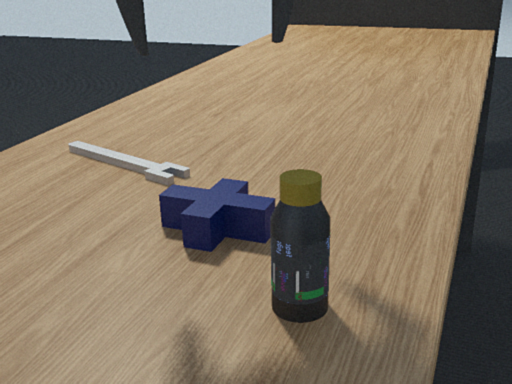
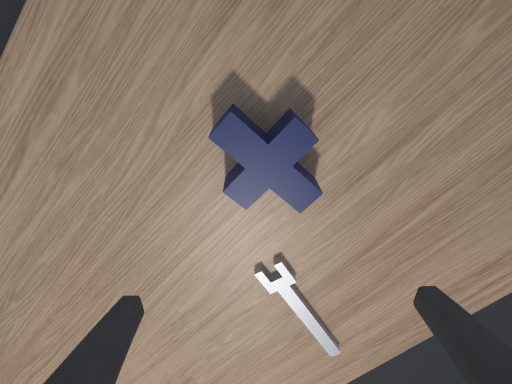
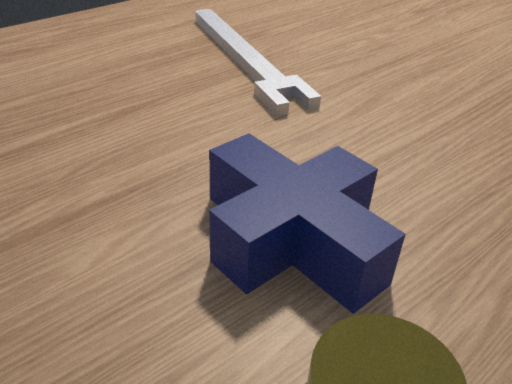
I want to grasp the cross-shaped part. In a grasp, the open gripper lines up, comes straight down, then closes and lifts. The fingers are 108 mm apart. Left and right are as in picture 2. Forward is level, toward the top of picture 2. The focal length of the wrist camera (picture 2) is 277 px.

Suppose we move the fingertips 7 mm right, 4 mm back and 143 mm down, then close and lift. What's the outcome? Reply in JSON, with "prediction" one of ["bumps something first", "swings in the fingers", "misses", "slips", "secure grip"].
{"prediction": "secure grip"}

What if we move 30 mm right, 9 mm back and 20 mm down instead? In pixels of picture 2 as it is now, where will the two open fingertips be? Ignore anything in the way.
[224, 280] and [450, 273]

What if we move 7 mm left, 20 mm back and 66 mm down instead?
[172, 240] and [341, 235]
